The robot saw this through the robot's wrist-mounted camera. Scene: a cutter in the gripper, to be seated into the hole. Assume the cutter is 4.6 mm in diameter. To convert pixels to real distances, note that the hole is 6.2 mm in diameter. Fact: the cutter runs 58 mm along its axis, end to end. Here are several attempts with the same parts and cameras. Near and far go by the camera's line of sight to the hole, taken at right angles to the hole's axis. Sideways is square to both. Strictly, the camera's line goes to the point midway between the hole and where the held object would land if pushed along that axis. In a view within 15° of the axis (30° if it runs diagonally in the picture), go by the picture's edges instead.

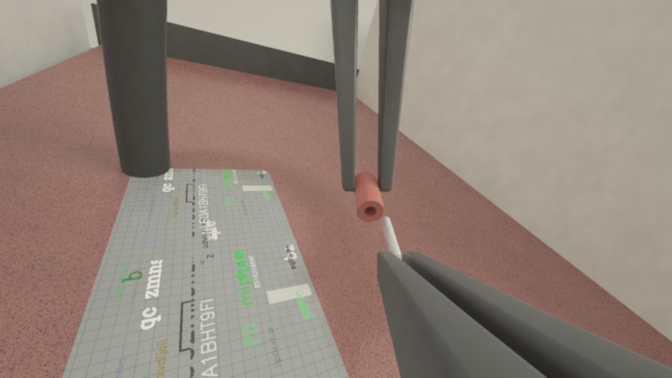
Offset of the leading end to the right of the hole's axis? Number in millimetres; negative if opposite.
+6.1
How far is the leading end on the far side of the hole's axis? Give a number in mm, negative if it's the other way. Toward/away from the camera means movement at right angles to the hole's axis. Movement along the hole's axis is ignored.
+6.7
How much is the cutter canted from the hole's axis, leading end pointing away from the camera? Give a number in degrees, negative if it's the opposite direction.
+3
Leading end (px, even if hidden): (385, 219)

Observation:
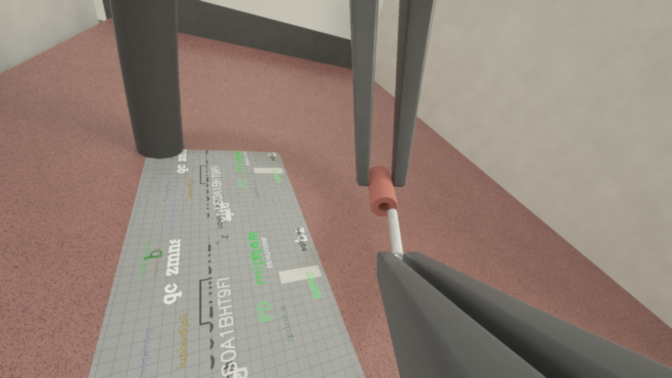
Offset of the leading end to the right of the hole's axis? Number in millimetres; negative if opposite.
+3.3
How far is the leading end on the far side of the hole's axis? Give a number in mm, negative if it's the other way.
-0.7
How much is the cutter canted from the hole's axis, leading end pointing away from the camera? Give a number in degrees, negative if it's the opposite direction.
-3
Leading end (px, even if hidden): (391, 211)

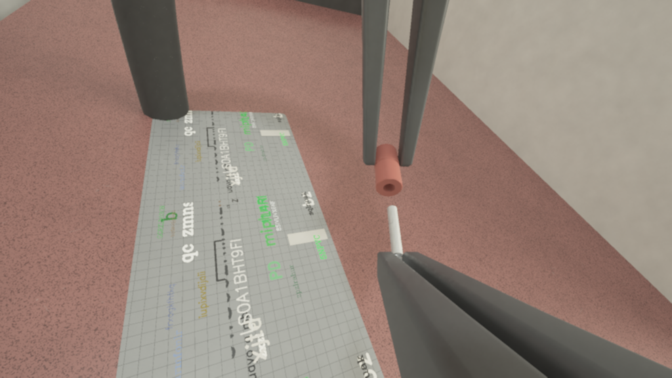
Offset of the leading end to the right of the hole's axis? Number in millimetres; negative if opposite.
+0.2
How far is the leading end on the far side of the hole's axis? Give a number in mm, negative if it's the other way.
-0.4
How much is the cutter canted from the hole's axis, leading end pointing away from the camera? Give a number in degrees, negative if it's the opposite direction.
0
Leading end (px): (391, 207)

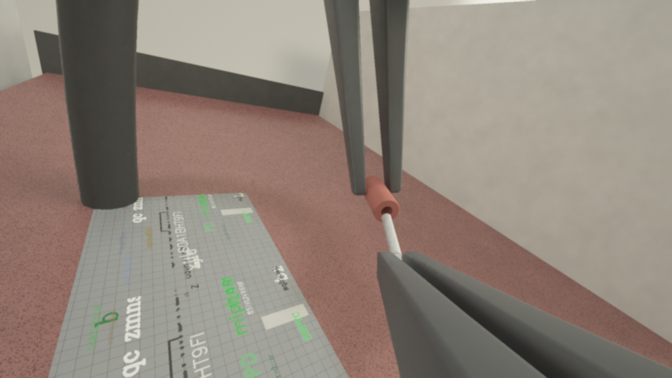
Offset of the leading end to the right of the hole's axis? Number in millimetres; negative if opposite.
-1.7
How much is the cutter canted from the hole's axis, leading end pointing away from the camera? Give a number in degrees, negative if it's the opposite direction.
-1
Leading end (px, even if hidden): (385, 216)

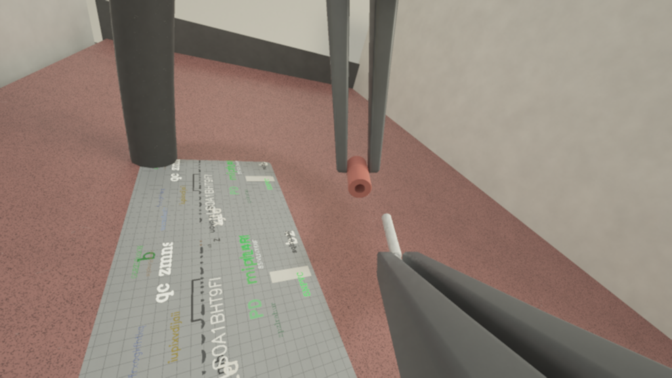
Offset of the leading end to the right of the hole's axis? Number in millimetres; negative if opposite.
+10.6
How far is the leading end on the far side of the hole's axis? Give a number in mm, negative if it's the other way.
+3.0
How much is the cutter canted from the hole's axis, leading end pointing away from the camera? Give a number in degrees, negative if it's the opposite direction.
0
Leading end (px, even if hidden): (385, 216)

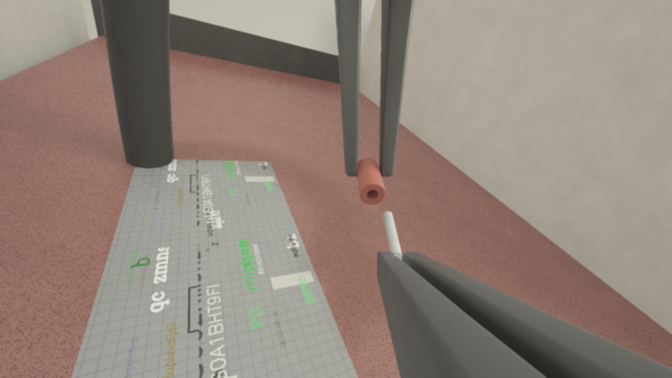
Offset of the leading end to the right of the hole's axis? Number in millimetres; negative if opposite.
+4.8
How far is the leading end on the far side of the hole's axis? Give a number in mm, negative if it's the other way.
+5.8
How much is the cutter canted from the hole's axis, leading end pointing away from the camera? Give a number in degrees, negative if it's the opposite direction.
-3
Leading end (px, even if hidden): (387, 214)

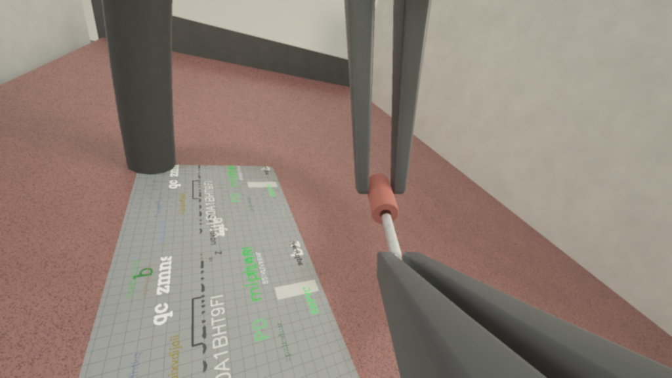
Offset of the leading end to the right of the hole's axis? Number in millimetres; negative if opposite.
0.0
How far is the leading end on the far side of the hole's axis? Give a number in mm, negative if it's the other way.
0.0
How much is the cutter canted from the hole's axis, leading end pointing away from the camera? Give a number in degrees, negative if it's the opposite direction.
0
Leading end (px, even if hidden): (385, 216)

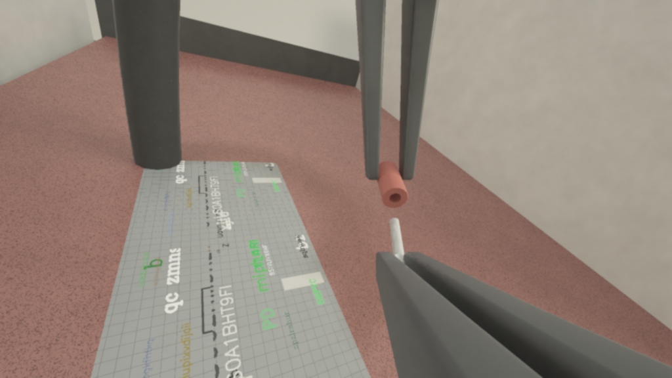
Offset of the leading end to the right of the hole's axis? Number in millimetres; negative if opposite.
-4.1
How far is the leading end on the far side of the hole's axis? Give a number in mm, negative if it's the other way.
+4.8
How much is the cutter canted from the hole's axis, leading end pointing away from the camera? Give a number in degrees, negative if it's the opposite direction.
+8
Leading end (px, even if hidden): (394, 221)
